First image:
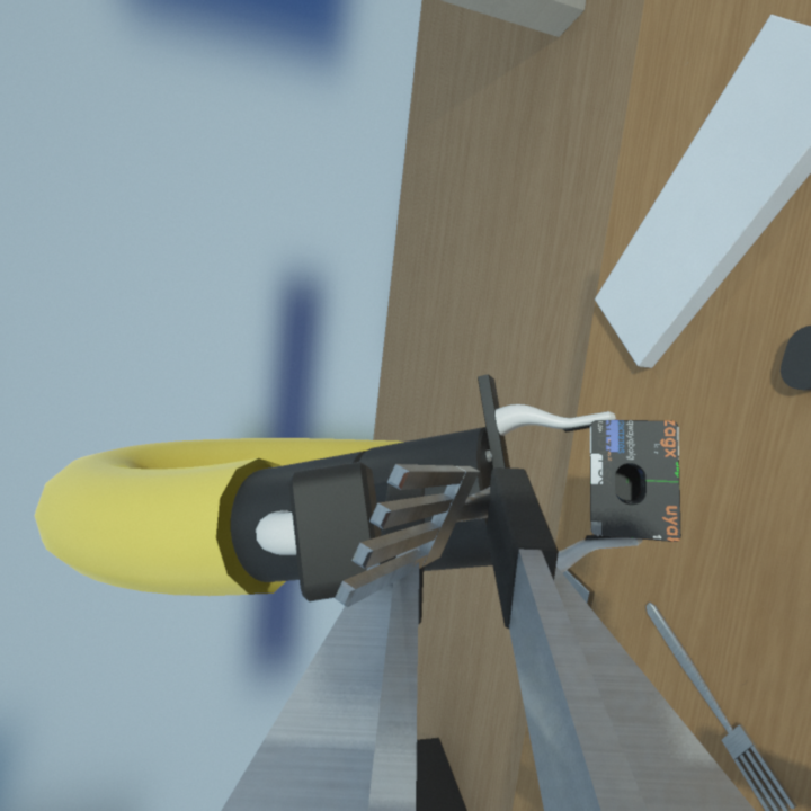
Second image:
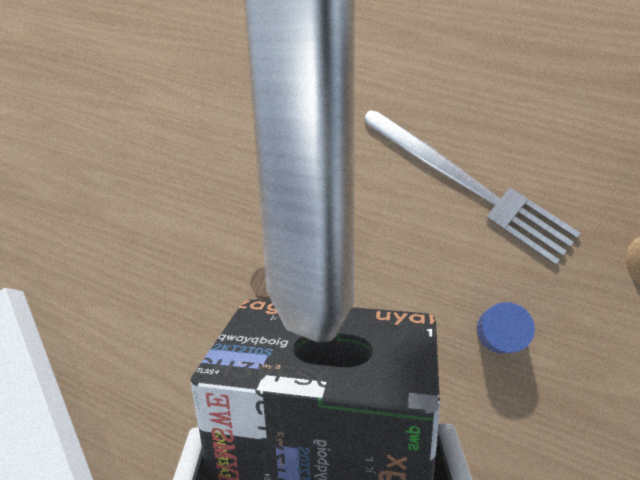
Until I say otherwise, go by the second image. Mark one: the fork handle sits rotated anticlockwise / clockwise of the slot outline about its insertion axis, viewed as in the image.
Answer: clockwise
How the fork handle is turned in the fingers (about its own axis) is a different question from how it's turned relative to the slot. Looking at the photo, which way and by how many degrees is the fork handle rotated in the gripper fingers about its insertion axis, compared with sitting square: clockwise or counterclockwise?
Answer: clockwise, 24°
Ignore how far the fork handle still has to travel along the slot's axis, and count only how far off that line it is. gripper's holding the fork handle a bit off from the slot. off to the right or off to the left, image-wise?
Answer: to the left
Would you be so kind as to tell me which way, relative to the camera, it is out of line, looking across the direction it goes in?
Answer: Toward the camera
